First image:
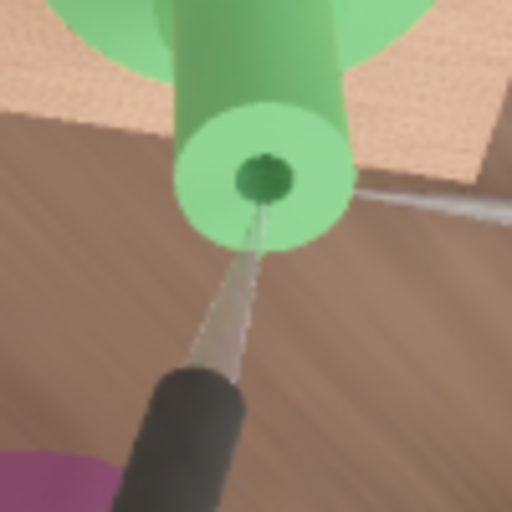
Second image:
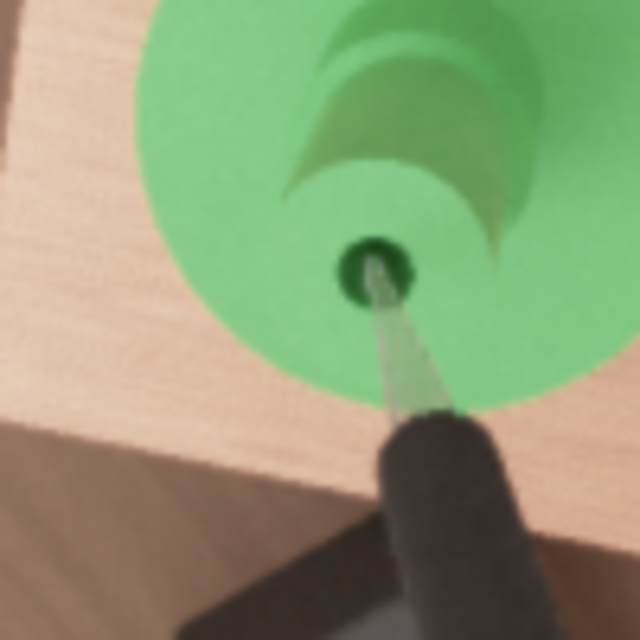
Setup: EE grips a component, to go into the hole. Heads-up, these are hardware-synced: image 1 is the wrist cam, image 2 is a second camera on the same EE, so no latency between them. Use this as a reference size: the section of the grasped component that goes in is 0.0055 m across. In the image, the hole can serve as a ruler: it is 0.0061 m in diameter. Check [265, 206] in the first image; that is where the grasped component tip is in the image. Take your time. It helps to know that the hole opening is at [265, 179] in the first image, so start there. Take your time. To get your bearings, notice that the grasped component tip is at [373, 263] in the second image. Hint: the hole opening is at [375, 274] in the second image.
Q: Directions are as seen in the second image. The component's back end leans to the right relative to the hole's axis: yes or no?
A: yes
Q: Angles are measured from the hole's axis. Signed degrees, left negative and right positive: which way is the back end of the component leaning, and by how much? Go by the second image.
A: +13°
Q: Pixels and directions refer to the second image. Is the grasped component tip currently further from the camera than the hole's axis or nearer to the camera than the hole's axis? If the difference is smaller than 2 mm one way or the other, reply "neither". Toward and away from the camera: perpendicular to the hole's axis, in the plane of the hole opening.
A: neither
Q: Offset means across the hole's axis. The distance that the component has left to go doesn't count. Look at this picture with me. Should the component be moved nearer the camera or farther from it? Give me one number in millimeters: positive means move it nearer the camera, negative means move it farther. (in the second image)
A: -1.5 mm
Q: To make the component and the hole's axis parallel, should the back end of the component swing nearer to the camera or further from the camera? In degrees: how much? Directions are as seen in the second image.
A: 1° nearer
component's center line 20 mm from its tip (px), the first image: [229, 311]
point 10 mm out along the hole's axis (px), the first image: [269, 237]
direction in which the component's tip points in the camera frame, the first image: [0.21, -0.55, 0.81]
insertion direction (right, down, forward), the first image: [0.00, -0.64, 0.77]
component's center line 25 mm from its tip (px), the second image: [416, 400]
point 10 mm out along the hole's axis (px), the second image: [363, 314]
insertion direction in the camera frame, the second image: [0.07, -0.40, 0.91]
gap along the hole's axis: 2.5 mm
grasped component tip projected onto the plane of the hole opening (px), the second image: [376, 254]
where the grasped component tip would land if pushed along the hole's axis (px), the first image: [263, 192]
